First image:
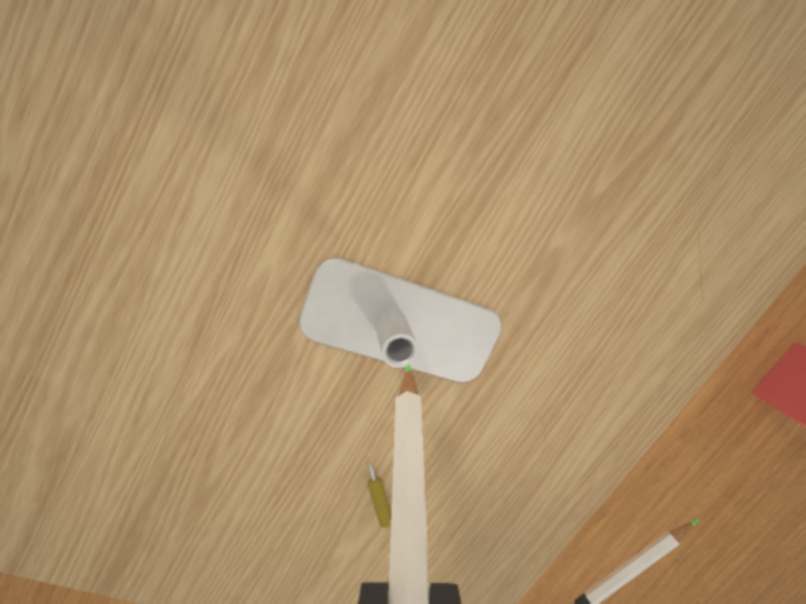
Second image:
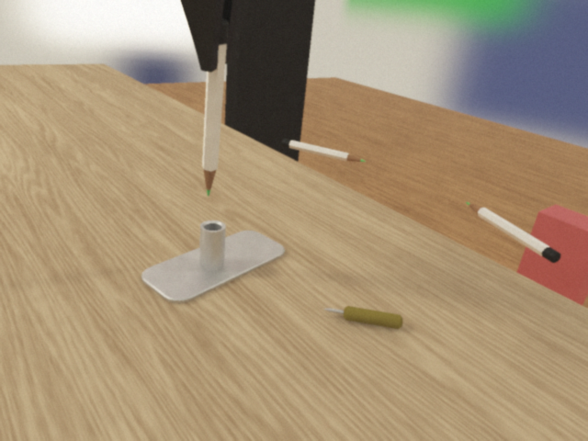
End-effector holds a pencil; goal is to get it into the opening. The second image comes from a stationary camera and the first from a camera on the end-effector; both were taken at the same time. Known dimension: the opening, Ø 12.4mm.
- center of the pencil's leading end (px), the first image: (408, 365)
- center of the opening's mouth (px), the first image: (400, 351)
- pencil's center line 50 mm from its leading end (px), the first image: (408, 456)
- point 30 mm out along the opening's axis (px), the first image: (411, 383)
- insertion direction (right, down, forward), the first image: [-0.16, -0.34, 0.93]
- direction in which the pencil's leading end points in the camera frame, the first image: [0.01, -0.47, 0.88]
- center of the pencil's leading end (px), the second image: (208, 195)
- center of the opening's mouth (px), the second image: (213, 225)
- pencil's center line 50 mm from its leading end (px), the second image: (212, 131)
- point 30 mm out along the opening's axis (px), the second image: (213, 186)
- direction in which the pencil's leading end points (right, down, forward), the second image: [-0.16, 0.78, 0.60]
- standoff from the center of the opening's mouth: 22.2 mm
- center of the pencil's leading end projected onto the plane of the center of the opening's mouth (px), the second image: (207, 224)
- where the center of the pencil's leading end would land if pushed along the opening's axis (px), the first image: (400, 343)
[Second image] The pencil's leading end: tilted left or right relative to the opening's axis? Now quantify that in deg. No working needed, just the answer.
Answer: left, 2°
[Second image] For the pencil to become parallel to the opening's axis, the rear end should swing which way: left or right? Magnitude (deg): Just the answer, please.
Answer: left, 2°
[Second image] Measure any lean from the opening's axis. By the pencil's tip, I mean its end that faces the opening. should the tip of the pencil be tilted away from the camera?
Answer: no
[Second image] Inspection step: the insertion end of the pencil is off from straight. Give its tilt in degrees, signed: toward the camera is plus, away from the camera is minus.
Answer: -12°
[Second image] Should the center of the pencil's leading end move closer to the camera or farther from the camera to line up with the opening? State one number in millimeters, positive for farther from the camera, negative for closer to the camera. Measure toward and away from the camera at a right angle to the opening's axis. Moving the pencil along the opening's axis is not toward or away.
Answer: -2.1
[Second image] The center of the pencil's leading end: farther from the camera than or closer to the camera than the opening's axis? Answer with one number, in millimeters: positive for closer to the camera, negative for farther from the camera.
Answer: -2.1
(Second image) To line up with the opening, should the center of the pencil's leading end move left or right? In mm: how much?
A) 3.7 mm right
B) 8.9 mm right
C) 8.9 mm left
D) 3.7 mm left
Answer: A
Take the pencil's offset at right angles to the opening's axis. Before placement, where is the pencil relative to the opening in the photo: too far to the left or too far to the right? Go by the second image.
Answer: It's too far to the left.
